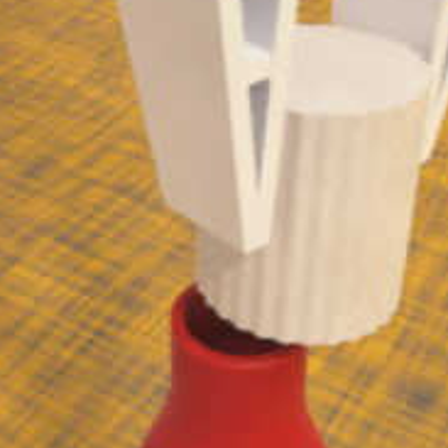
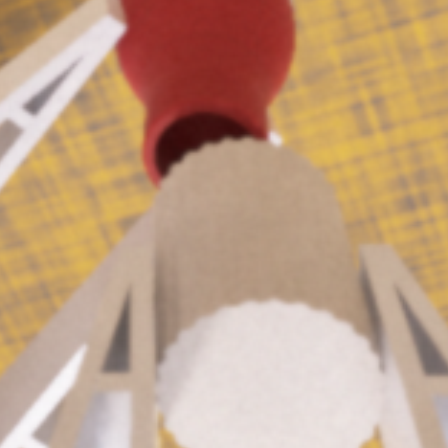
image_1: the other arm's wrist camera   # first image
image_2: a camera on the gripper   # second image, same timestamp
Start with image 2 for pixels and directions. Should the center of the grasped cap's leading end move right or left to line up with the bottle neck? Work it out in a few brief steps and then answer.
Leading end at [244, 217], bottle neck at [206, 157]
Gap along the axis ≈ 5.7 mm
Pushed straight on, it lands at [242, 187]
Its miss has a component of 34.7 px right
Scale that way ≈ 8.29 px/mm
Offset = 34.7 / 8.29 = 4.2 mm
So: Left
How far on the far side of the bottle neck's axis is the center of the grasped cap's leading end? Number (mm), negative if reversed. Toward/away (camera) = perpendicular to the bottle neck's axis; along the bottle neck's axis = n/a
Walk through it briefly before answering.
Image 2: leading end at [244, 217], bottle neck at [206, 157]
Image 1: leading end at [295, 279], bottle neck at [238, 316]
Let g be the gap along the axis, d the offset away from image 2's camera, and s the offset to the right in image 2
s ≈ 4.2 mm
In image 2 it looks 6.7 mm out along the axis: 0.58 g + 0.81 d - 0.02 s = 6.7
In image 1 it looks 4.5 mm out along the axis: 0.75 g - 0.44 d + 0.48 s = 4.5
Solving: g = 5.8 mm, d = 4.2 mm
So: 4.2
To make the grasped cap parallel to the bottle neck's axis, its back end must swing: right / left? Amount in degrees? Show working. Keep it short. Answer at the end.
Leading end at [244, 217]
20 mm back along its center line: [263, 346]
If it were straight, that would be at [253, 347]
The difference has a component of 9.4 px right
At about 10.11 px/mm, that's 9.4 / 10.11 = 0.9 mm
Its back end leans asin(0.9 / 20) = 3° that way, so its leading end points left
So: 3° left
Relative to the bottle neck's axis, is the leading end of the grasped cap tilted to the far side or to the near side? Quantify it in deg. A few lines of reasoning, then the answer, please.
If it were straight, the grasped cap would be seen about 38° from end-on
It's seen about 38° from end-on
Its back end leans 38 - 38 = 0°
So: 0°
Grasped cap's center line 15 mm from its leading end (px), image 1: [305, 161]
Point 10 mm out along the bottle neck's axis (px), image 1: [240, 245]
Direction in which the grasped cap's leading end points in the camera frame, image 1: [0.04, 0.90, 0.44]
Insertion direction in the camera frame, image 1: [0.07, 0.88, 0.47]
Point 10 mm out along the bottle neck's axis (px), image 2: [207, 210]
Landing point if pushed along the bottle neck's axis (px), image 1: [292, 319]
